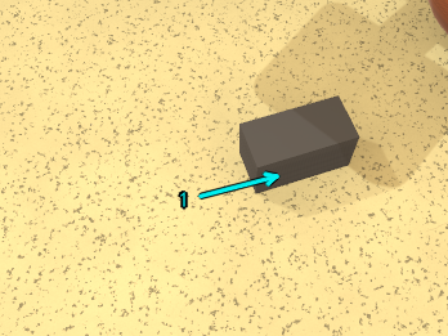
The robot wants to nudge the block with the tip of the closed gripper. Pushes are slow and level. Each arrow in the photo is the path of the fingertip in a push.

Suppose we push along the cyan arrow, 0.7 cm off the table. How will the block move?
It slides, and turns counterclockwise by about 20° (seen from above).

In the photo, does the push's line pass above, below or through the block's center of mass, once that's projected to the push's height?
Below it

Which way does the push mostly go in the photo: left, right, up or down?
right
